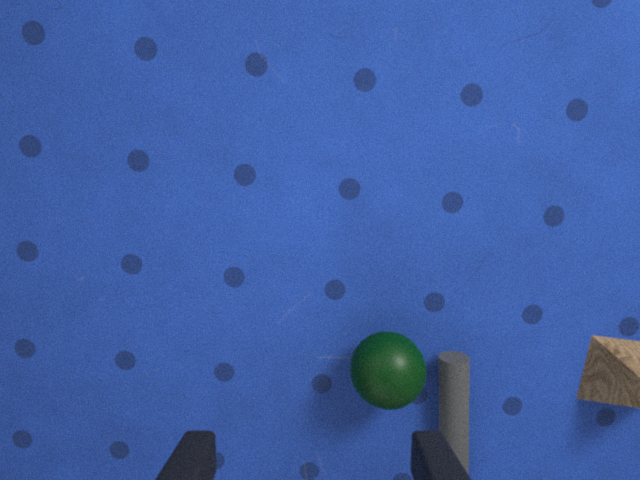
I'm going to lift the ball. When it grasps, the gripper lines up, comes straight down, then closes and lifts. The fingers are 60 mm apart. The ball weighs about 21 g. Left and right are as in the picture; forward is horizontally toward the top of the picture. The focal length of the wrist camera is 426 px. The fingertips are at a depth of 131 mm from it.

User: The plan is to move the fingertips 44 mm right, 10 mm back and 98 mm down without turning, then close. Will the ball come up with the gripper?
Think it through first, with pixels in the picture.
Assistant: Open fingertips: (340, 351) and (450, 351)
Their height above the table: 21 mm
Way in: clear.
The fingers overlap it by 20 mm from their tips.
Width at the pads: 38 mm
Once gripped, the pads press on it about 20° from head-on.
Weight: about 21 g
Center of mass: (387, 369), 11 mm horizontally from the middle of where it's gripped
The pads can hold that.
Answer: Yes

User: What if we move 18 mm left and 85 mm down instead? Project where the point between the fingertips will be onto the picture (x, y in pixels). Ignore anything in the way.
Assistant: (279, 342)

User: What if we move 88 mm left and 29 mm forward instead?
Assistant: (16, 365)

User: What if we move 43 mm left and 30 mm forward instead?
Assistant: (169, 360)
